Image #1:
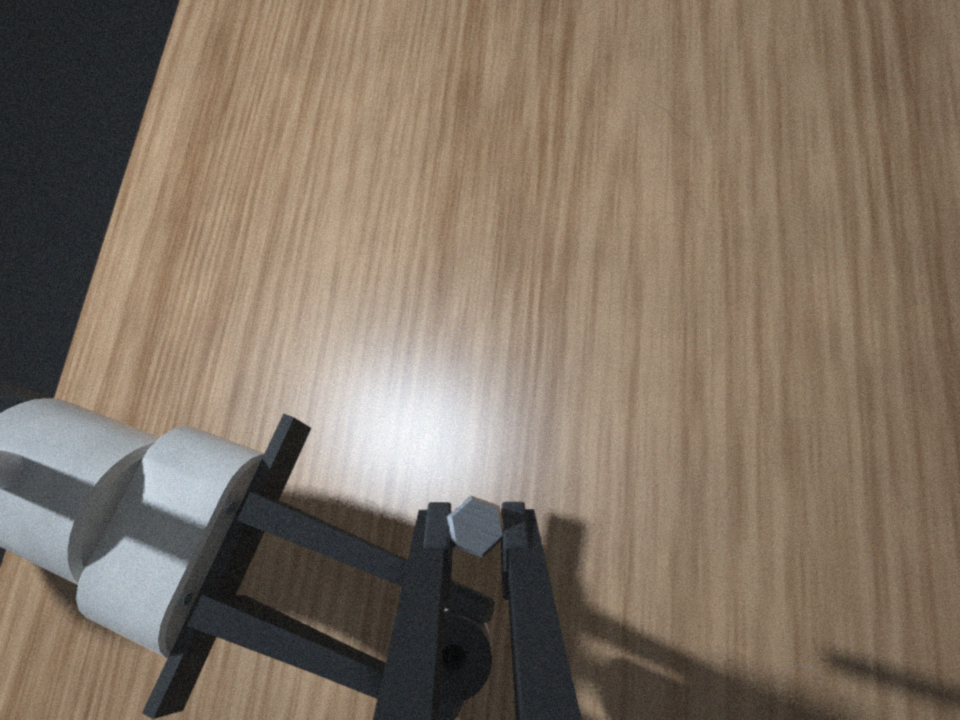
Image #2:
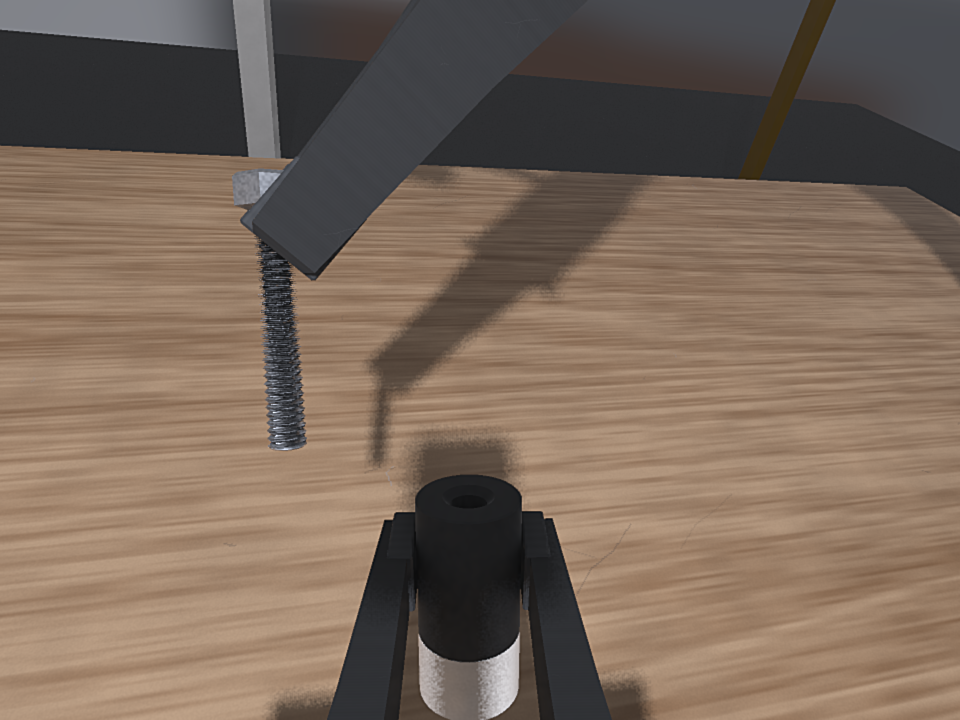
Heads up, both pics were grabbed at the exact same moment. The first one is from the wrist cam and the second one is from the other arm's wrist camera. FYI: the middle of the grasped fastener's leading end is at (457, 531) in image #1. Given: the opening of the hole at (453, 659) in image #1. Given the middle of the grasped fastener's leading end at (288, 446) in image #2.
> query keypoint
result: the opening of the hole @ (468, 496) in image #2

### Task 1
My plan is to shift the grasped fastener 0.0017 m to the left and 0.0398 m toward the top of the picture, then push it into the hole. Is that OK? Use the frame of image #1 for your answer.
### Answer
No. That move goes the wrong way. Tilt the grasped fastener's back end 7° to the left, pivoting on its leading end. Shift the grasped fastener 0.0017 m to the left and 0.0398 m toward the bottom of the picture. Then slide it straight in.
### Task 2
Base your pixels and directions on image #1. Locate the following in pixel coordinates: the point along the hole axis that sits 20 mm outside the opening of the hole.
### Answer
(450, 670)
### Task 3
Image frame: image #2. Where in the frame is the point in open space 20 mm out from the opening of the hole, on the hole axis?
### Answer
(468, 416)
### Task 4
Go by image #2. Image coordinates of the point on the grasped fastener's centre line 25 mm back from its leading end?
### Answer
(280, 327)
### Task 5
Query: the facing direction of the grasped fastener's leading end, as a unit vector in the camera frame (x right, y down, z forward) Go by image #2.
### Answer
[0.02, 0.99, 0.13]
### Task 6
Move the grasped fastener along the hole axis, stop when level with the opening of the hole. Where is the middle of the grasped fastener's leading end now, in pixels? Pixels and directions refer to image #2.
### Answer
(293, 522)
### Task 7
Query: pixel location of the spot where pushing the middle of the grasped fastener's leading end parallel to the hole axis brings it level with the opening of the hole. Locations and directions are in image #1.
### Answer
(459, 533)
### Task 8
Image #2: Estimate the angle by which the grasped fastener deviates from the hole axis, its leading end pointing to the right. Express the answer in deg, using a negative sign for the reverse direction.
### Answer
0
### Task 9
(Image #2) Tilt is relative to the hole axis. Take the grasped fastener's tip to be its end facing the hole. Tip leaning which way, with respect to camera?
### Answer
Toward the camera.
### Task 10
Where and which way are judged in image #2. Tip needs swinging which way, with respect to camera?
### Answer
Away from the camera.
